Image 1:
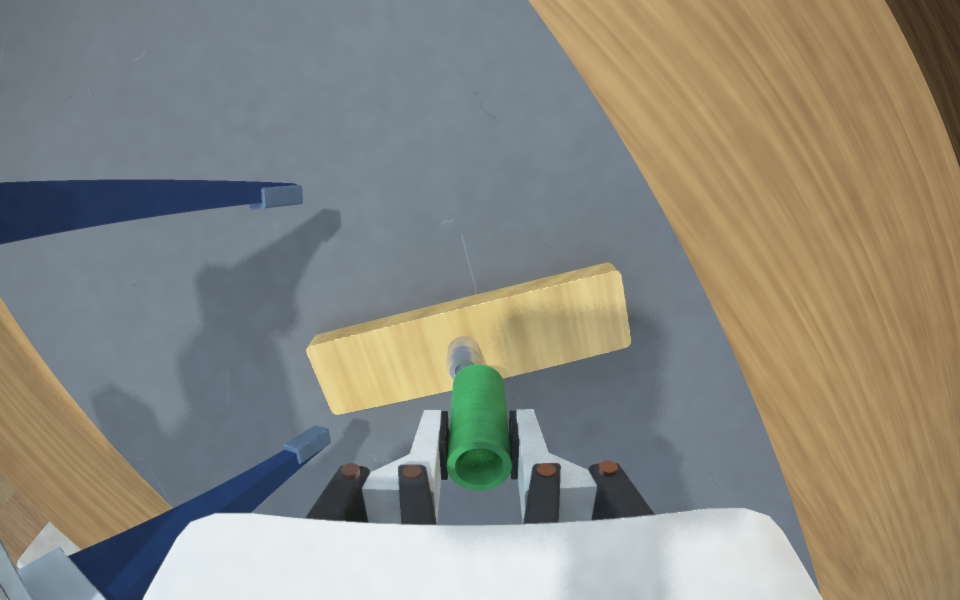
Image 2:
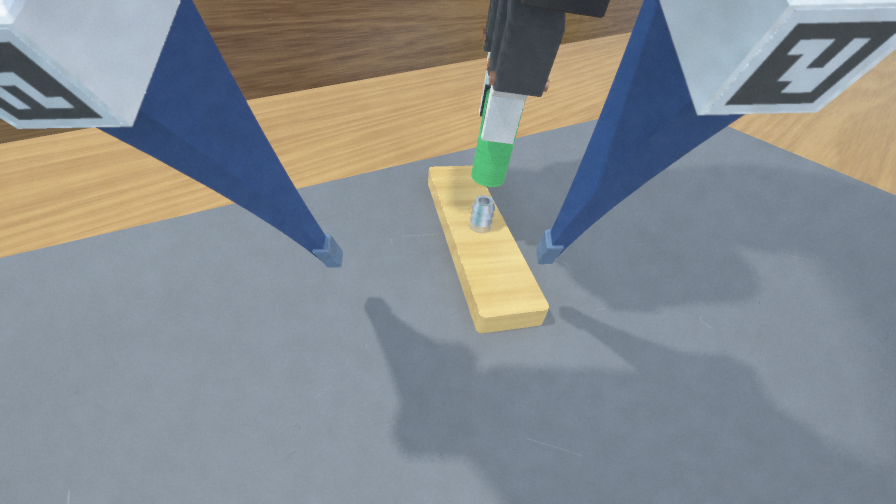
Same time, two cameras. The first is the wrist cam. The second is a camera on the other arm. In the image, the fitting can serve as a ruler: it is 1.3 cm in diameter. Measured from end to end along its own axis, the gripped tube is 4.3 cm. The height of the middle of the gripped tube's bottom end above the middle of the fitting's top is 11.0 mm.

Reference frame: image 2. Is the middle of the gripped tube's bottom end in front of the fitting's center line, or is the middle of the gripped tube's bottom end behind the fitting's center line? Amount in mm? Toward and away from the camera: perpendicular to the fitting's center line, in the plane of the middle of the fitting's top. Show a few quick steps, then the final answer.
Image 2: leading end at [487, 177], fitting at [484, 200]
Image 1: leading end at [478, 386], fitting at [463, 371]
Let g be the gap along the axis, d the offset away from image 2's camera, and s the offset to the right in image 2
s ≈ -0.7 mm
In image 2 it looks 12.0 mm out along the axis: 0.83 g + 0.55 d = 12.0
In image 1 it looks 5.2 mm across the axis (right is positive): 0.99 d - 0.12 s = 5.2
Solving: g = 11.0 mm, d = 5.2 mm
Answer: 5.2 mm behind
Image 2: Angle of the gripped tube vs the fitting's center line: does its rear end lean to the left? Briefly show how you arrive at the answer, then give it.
Leading end at [487, 177]
10 mm back along its center line: [491, 161]
If it were straight, that would be at [490, 160]
The difference has a component of 0.7 px to the right
At about 1.96 px/mm, that's 0.7 / 1.96 = 0.4 mm
Its rear end leans asin(0.4 / 10) = 2° that way, so its leading end points to the left
Answer: no
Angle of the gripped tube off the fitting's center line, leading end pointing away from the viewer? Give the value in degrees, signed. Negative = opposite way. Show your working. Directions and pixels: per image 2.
Leading end at [487, 177]
10 mm back along its center line: [491, 161]
If it were straight, that would be at [490, 160]
The difference has a component of 0.1 px toward the viewer
At about 0.94 px/mm, that's 0.1 / 0.94 = 0.1 mm
Its rear end leans asin(0.1 / 10) = 1° that way, so its leading end points away from the viewer
Answer: 1
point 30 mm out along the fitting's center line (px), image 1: [463, 415]
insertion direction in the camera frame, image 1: [-0.02, -0.34, 0.94]
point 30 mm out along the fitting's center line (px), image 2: [494, 149]
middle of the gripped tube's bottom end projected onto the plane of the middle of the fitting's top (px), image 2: [484, 195]
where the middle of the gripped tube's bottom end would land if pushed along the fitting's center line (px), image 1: [477, 371]
